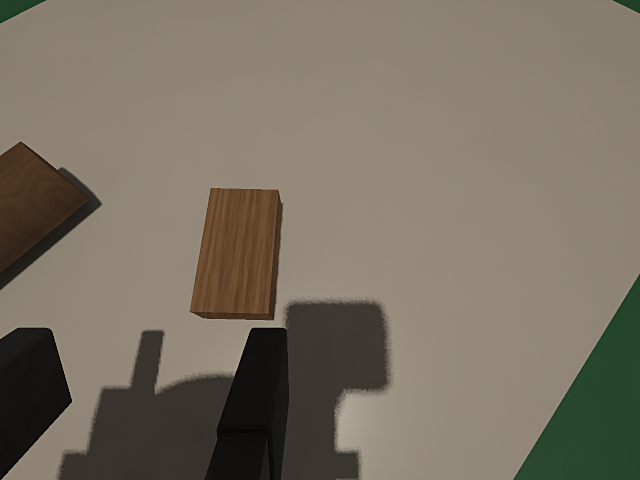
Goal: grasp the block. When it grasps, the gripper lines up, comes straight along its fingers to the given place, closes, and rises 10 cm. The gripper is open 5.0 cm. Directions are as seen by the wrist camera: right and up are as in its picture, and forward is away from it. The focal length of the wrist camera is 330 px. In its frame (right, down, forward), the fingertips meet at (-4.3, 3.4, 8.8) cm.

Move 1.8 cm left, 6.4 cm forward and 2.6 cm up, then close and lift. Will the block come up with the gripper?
No.
